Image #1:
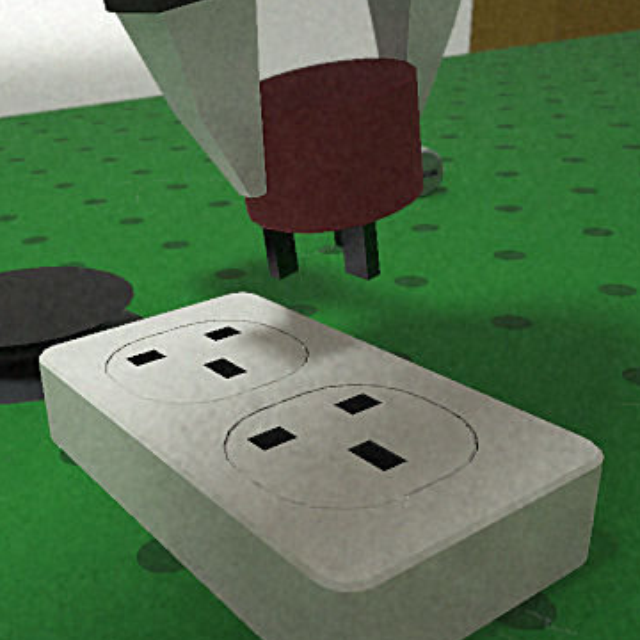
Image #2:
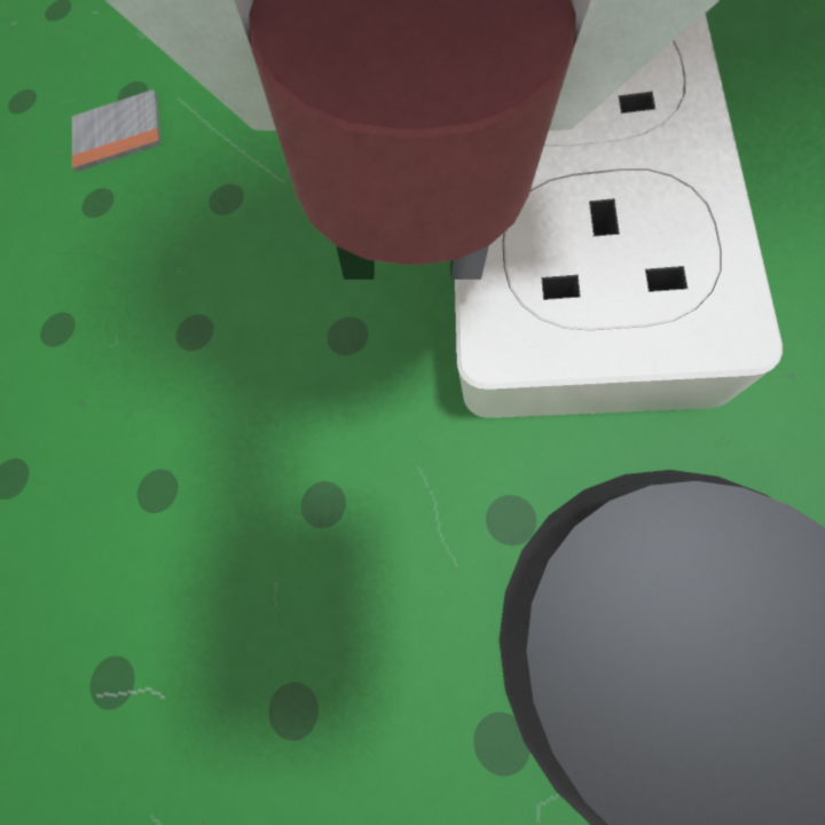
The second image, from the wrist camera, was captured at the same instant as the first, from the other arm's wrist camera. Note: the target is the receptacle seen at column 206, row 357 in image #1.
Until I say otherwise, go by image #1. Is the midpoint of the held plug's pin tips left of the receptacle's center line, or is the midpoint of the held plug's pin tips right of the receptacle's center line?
Right
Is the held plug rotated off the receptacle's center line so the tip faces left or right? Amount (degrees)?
7 degrees right
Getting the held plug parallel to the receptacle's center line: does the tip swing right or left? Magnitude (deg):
7 degrees left
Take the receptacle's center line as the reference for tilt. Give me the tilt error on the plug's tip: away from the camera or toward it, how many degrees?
Away from the camera, 6°
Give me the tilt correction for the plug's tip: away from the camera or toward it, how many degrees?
Toward the camera, 6°
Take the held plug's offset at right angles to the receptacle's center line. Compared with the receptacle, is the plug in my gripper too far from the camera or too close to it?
It's too far from the camera.
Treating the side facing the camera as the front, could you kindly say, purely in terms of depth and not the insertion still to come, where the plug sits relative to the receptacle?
Behind it
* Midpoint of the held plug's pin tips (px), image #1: [342, 267]
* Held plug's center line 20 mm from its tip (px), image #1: [333, 191]
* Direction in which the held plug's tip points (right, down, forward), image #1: [0.19, 0.85, 0.50]
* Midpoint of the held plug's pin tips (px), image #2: [412, 233]
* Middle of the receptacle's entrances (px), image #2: [607, 245]
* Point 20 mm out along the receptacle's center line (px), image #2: [629, 181]
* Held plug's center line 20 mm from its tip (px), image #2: [412, 161]
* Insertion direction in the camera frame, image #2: [0.15, 0.29, 0.94]
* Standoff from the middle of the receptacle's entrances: 12 mm
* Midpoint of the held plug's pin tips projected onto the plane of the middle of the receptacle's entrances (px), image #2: [420, 264]
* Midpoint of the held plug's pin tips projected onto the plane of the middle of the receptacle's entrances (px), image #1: [341, 311]
